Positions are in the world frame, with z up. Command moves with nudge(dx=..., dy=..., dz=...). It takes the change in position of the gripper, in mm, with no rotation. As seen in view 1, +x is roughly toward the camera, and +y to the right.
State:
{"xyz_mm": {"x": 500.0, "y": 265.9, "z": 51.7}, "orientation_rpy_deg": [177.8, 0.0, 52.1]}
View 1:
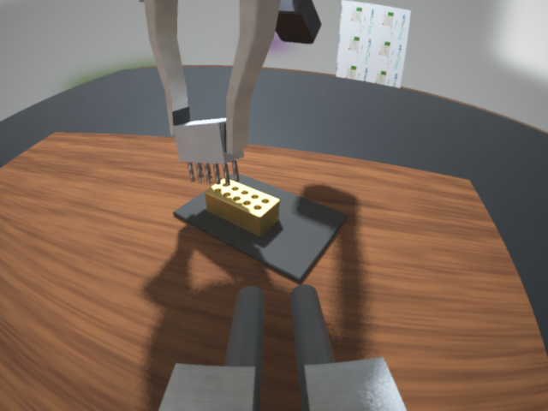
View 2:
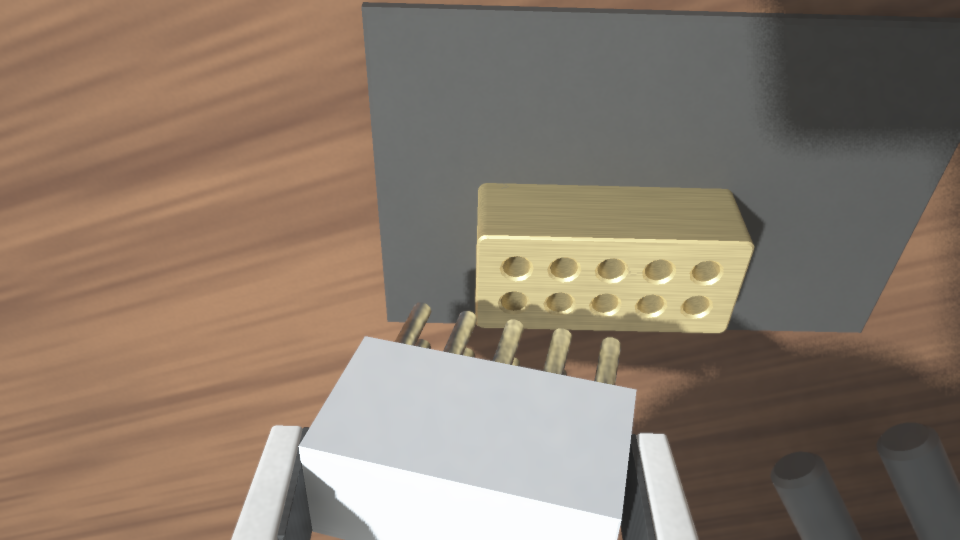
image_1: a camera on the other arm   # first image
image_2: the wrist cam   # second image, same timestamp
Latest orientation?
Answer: [177.8, 0.0, 52.1]
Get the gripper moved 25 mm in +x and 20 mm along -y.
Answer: nudge(dx=25.0, dy=-20.0, dz=0.0)
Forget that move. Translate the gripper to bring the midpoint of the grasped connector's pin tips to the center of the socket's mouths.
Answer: nudge(dx=5.0, dy=16.7, dz=-8.0)
